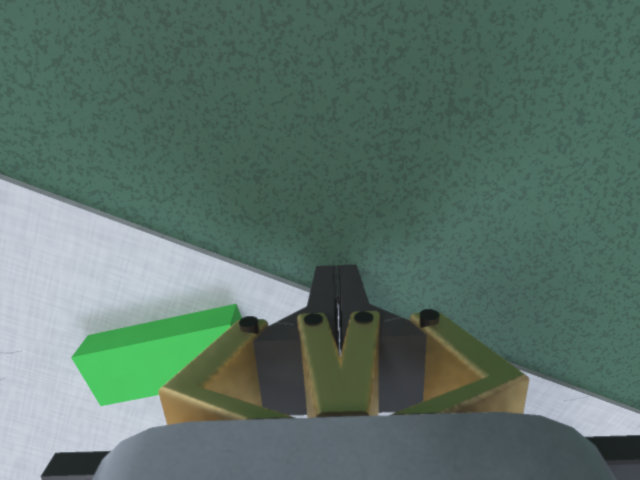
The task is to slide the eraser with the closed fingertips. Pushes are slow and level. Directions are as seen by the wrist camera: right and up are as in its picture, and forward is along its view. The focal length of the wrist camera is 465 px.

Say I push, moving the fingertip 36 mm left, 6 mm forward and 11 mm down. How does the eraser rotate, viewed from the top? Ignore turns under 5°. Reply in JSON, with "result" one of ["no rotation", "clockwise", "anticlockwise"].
{"result": "no rotation"}
